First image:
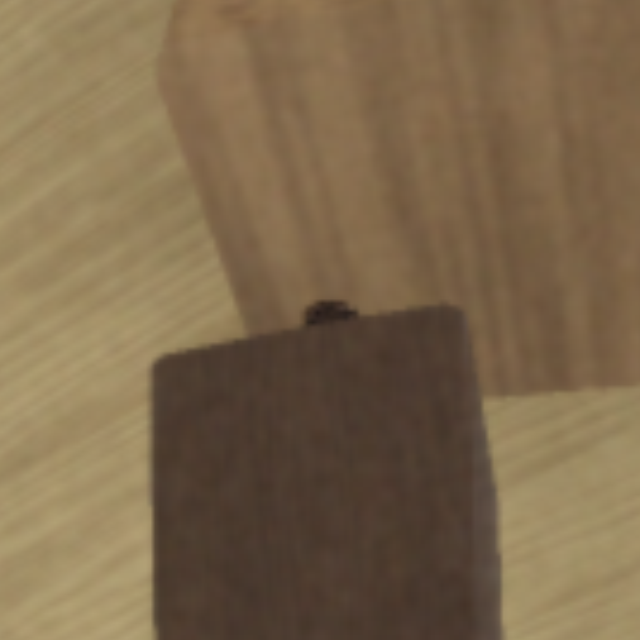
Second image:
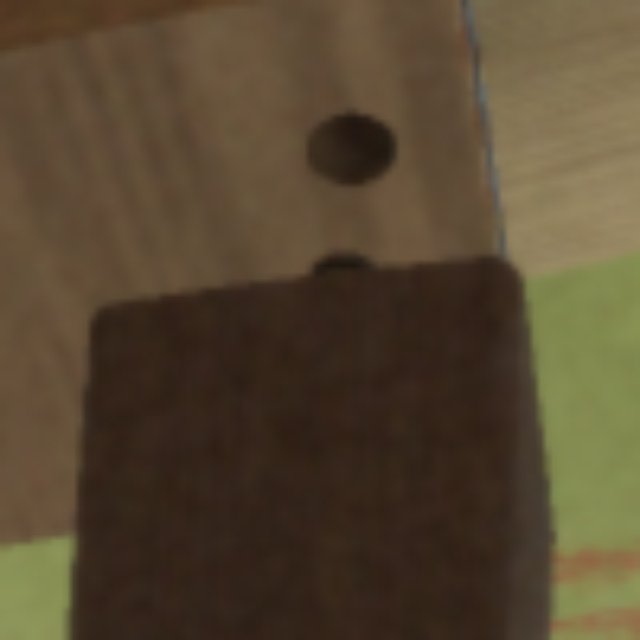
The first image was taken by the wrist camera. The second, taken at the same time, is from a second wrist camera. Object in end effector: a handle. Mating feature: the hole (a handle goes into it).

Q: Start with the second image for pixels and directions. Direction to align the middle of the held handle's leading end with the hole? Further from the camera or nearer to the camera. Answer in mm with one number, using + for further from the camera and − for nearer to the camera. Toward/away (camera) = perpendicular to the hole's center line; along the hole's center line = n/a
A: -7

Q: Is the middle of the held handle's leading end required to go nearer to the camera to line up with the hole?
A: yes

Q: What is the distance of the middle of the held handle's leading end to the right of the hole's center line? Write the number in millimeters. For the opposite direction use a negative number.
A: -1

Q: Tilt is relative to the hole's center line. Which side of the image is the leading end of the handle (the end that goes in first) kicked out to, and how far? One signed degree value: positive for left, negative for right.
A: -2°

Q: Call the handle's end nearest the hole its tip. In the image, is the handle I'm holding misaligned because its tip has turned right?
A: Yes

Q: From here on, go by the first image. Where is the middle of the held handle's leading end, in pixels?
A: (331, 323)

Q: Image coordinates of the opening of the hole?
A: (330, 323)

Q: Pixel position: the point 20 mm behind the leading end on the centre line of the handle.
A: (335, 449)

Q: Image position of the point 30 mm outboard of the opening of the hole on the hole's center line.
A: (323, 507)

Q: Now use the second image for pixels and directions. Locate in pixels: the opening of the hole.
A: (351, 149)

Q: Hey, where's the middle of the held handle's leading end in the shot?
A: (345, 279)

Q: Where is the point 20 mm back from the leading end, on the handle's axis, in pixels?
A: (335, 447)

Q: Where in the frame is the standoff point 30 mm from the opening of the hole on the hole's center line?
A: (355, 387)

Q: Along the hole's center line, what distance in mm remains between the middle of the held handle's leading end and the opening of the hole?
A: 9 mm

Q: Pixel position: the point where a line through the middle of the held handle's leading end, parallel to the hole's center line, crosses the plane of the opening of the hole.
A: (344, 217)

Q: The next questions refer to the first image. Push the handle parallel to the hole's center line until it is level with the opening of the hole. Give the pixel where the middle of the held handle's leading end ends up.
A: (333, 277)

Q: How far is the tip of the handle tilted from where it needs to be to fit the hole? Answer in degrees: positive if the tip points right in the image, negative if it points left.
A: -2°

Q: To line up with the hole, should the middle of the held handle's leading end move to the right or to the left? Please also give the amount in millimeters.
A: 0 mm
